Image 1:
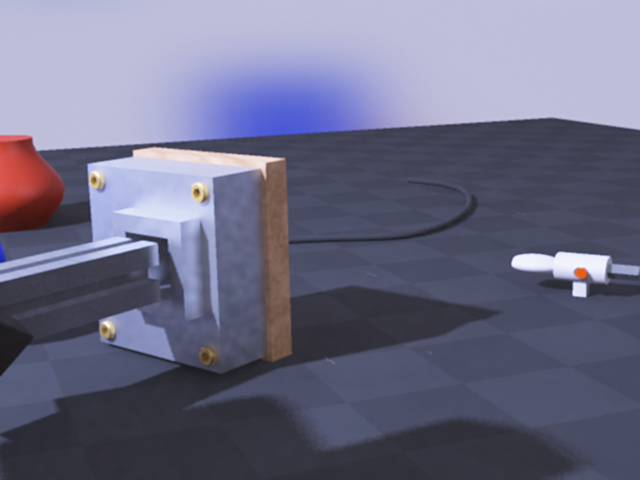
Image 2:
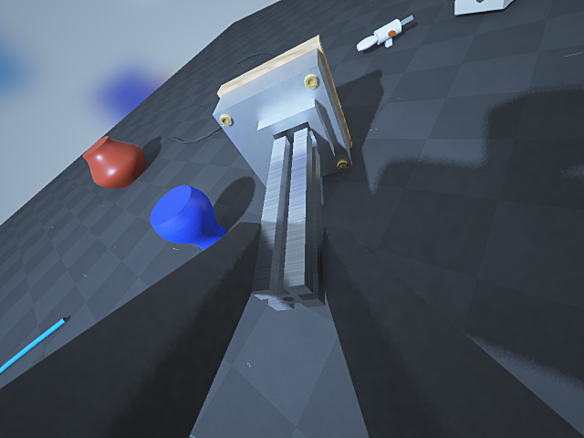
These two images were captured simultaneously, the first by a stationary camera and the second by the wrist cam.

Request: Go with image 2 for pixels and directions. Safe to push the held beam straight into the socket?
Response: Yes. It's lined up and straight, so slide it straight in.

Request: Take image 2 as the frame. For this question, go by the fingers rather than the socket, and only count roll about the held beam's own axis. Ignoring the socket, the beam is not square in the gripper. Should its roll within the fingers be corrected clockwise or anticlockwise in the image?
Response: Clockwise

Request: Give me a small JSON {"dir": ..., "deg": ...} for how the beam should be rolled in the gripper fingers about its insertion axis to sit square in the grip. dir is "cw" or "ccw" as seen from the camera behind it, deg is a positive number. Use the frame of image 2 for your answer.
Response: {"dir": "cw", "deg": 27}

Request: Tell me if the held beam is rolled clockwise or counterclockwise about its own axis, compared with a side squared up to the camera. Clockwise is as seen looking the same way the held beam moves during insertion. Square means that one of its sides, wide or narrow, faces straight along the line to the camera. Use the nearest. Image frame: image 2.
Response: counterclockwise
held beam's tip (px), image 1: [139, 268]
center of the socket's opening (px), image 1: [148, 265]
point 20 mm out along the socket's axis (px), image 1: [102, 277]
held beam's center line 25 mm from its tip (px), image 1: [80, 284]
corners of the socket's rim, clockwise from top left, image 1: [125, 231], [167, 238], [171, 300], [129, 291]
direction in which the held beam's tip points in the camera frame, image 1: [0.62, -0.18, 0.76]
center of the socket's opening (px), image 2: [297, 144]
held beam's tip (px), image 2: [297, 148]
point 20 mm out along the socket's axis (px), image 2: [296, 166]
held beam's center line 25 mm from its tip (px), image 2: [295, 178]
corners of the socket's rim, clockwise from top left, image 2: [272, 135], [307, 121], [321, 152], [288, 163]
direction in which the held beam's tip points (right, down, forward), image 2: [0.05, -0.78, 0.62]
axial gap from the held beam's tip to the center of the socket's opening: 4 mm
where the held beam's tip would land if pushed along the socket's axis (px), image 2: [297, 144]
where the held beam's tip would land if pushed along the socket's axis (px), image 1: [148, 266]
